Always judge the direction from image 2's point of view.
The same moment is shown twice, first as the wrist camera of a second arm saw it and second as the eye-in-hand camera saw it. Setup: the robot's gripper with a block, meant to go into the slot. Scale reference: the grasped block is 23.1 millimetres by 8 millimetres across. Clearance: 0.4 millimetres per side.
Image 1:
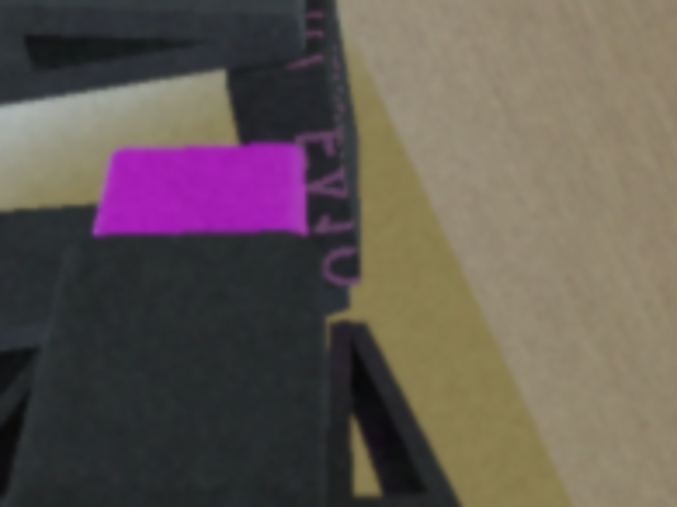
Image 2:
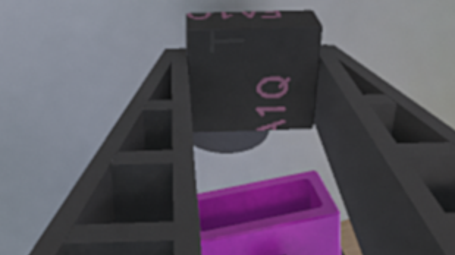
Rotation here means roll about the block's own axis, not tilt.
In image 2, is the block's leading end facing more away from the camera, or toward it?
Away
